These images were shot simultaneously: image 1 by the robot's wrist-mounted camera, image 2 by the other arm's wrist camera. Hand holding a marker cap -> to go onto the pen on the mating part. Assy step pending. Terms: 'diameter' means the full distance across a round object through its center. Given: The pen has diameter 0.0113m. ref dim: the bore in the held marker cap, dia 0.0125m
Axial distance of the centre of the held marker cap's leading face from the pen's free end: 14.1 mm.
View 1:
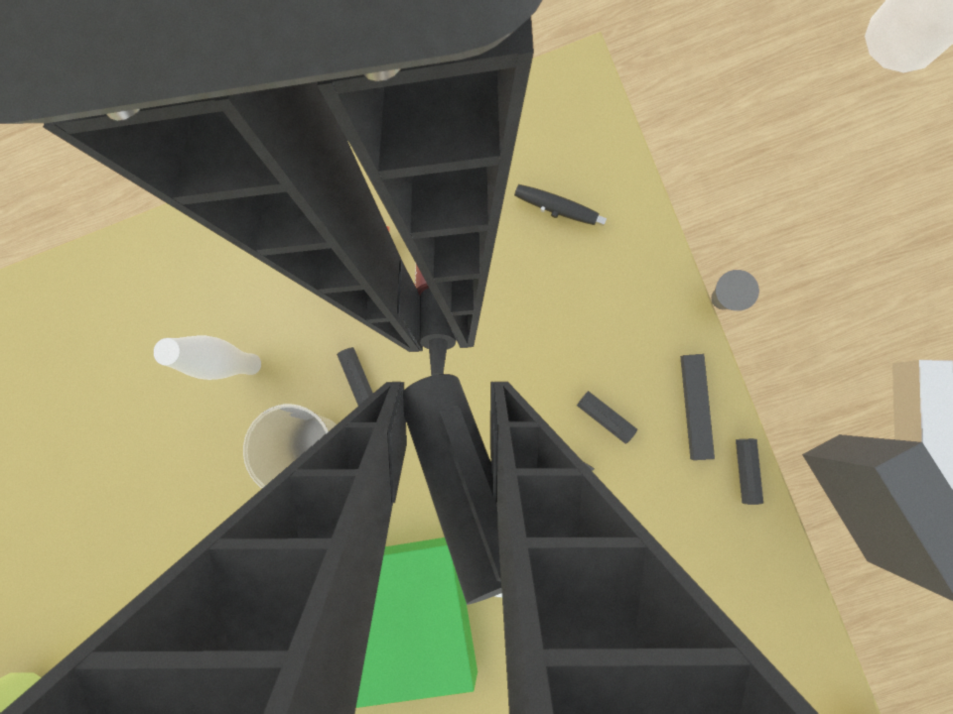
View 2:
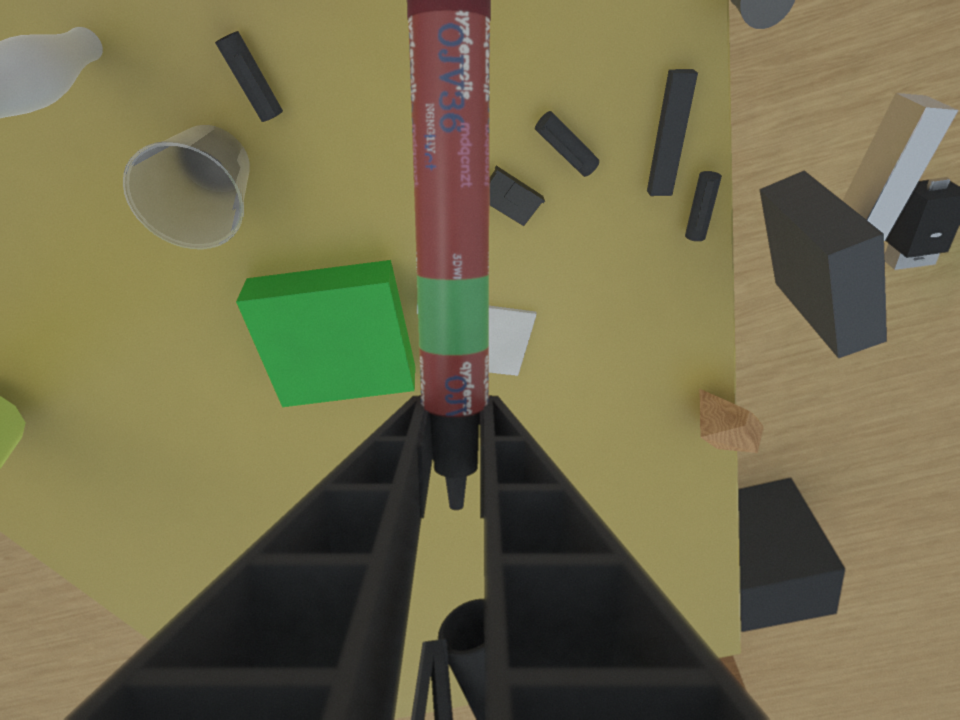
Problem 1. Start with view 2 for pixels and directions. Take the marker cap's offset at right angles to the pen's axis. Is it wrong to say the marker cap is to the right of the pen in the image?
No

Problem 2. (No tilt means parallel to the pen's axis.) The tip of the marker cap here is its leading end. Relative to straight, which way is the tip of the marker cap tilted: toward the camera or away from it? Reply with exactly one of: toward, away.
toward

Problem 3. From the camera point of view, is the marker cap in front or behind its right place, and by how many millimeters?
In front, 22.6 mm

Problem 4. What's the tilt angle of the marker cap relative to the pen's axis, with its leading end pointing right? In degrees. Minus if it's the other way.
-20

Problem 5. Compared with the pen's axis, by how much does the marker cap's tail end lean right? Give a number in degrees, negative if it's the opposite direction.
20

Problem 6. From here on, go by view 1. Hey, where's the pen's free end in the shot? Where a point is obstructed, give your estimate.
[437, 375]

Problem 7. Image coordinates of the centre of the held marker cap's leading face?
[429, 389]

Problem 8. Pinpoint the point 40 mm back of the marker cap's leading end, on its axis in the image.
[489, 557]

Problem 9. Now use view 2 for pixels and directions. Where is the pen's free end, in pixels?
[456, 506]

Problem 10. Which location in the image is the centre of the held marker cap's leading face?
[470, 625]

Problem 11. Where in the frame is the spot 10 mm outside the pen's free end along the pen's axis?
[457, 543]

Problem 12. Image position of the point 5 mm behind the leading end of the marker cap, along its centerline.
[478, 642]

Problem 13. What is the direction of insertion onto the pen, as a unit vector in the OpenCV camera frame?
[0.00, -0.95, -0.30]

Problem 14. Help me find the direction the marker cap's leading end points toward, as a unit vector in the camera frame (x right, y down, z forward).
[-0.33, -0.88, -0.34]

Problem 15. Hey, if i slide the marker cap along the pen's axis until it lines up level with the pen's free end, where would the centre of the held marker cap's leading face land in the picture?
[470, 566]

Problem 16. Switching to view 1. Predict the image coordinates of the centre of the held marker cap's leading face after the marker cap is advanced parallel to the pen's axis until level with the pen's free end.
[430, 336]

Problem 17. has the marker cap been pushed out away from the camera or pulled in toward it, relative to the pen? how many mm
pulled in toward the camera, 22.7 mm

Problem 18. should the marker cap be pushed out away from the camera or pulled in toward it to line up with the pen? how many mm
pushed out away from the camera, 22.7 mm

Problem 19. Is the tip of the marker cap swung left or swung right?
It's swung left.
